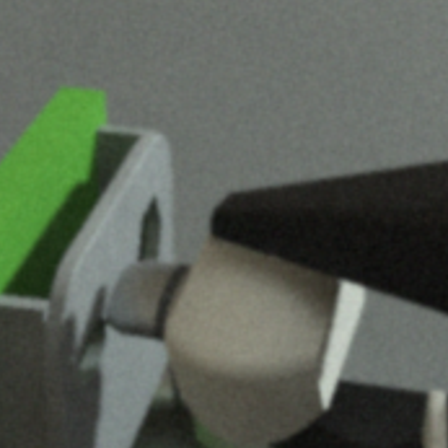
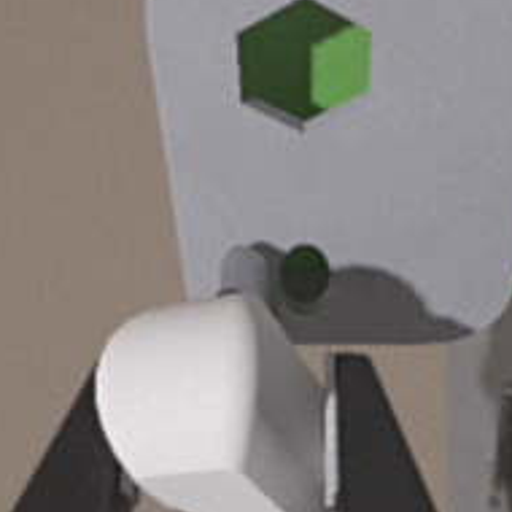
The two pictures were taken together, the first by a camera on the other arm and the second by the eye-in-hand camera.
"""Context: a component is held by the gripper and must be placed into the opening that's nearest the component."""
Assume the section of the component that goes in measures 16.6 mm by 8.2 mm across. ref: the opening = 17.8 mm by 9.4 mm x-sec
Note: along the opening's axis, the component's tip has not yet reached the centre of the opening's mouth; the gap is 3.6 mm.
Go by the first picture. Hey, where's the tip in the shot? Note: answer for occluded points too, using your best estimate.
[120, 294]
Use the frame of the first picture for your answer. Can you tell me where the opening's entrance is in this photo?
[93, 351]
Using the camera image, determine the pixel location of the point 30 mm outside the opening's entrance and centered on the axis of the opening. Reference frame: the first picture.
[258, 370]
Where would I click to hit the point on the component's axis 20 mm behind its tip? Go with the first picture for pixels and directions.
[224, 310]
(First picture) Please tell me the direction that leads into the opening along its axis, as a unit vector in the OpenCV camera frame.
[-0.99, -0.11, 0.10]
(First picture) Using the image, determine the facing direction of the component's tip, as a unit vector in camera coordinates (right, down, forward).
[-0.95, -0.15, 0.26]
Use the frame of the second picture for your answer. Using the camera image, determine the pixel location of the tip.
[252, 270]
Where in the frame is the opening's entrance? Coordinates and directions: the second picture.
[304, 281]
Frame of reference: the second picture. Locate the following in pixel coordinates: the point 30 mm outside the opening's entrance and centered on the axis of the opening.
[304, 423]
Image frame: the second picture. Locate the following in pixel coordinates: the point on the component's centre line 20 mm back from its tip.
[240, 375]
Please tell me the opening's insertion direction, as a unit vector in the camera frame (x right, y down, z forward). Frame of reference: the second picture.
[0.00, -0.75, 0.66]
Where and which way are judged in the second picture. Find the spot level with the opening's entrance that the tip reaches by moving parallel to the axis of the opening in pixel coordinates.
[252, 255]
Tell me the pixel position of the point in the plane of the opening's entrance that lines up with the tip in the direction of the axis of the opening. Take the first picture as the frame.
[100, 292]
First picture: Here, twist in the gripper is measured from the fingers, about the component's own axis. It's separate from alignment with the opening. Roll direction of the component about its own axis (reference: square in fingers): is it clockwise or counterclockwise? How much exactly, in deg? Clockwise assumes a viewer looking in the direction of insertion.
20 deg counterclockwise
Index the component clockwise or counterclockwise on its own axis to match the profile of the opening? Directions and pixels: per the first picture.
clockwise
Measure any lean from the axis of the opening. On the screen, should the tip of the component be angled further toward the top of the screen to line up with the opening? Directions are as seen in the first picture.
No
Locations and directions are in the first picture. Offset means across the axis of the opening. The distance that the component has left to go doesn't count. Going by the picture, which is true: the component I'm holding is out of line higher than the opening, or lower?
higher
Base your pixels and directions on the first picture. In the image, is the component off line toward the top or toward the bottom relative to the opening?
Toward the top
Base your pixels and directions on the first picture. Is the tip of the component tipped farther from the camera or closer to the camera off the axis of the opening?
farther
